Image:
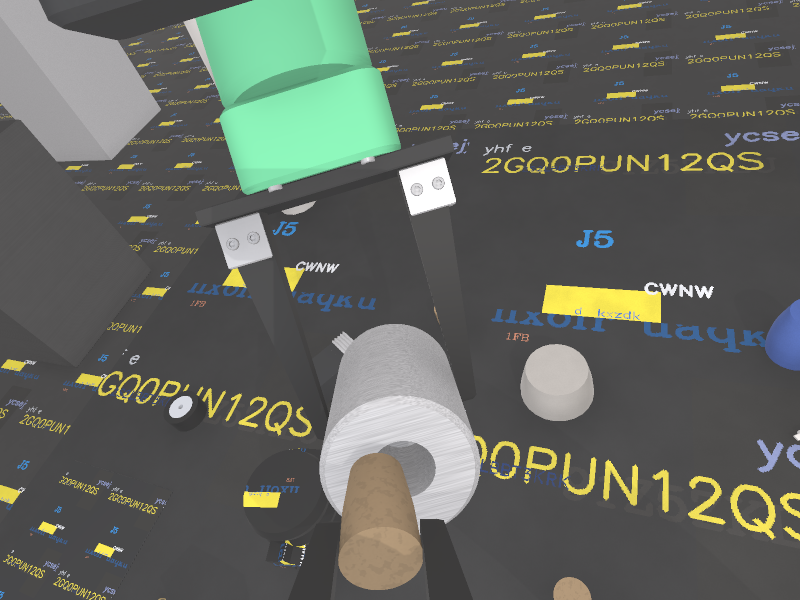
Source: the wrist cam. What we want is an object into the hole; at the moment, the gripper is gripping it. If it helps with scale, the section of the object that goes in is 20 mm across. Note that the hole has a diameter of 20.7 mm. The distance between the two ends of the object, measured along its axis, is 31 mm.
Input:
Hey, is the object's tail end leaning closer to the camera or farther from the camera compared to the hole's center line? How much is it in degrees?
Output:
farther, 7°
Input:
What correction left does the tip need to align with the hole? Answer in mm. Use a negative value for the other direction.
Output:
-8.5
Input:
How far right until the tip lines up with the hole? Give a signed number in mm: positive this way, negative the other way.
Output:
8.5
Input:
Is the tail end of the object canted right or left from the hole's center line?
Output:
right
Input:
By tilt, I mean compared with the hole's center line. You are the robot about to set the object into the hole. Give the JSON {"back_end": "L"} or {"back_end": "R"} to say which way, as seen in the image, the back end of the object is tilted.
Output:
{"back_end": "R"}
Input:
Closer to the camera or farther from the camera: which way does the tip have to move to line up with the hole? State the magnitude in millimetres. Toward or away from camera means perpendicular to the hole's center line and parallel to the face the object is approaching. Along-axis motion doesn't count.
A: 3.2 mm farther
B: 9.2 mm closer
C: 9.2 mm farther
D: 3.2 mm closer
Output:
A
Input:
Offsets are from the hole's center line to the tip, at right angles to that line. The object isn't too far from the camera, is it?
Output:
No, it isn't.
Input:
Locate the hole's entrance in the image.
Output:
(403, 469)
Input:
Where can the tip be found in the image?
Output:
(376, 474)
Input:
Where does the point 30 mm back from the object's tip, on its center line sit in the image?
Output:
(380, 555)
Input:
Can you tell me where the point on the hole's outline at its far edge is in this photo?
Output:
(404, 497)
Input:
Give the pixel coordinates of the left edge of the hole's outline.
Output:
(371, 471)
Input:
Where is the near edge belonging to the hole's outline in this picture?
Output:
(402, 441)
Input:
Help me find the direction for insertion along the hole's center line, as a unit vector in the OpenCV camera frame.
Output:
[-0.03, -0.27, 0.96]
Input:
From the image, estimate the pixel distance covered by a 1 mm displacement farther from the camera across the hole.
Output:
2.7
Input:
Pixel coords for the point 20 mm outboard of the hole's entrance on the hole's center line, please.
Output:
(406, 510)
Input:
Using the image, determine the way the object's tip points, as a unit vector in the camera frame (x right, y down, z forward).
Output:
[-0.08, -0.38, 0.92]
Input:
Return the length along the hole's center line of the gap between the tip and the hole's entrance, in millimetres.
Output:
7.0 mm
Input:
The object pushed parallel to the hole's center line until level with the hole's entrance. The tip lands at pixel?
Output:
(376, 461)
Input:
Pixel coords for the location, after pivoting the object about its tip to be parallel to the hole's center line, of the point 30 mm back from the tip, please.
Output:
(375, 544)
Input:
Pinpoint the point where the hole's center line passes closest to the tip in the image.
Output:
(404, 482)
